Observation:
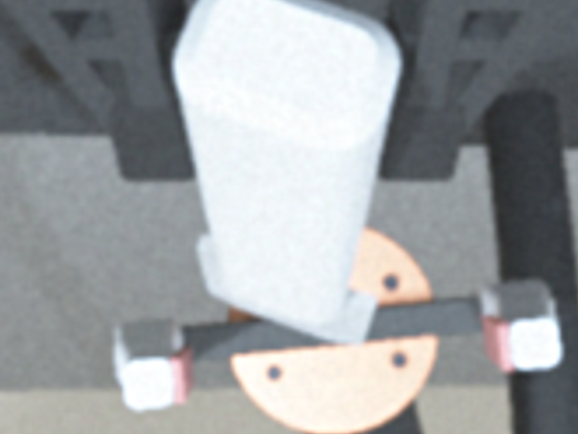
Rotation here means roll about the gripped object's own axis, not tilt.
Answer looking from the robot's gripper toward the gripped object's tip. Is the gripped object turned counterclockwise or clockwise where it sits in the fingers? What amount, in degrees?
Clockwise, 20°
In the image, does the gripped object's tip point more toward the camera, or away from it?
Away
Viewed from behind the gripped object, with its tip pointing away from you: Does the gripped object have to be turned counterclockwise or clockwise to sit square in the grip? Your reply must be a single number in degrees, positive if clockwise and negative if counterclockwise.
-20
